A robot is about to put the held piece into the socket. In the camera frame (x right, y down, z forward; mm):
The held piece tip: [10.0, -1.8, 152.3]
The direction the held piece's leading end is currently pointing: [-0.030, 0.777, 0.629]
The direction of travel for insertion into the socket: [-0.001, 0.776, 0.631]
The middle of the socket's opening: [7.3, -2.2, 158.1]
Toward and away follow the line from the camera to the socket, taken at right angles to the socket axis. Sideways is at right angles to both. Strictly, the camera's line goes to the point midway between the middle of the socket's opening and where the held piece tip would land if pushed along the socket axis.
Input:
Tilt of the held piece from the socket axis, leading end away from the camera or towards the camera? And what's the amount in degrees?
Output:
0°
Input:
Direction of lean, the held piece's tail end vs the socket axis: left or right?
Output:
right
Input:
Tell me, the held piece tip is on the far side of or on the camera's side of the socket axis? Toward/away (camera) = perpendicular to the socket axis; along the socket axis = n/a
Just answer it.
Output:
camera's side
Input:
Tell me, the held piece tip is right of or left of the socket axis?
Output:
right
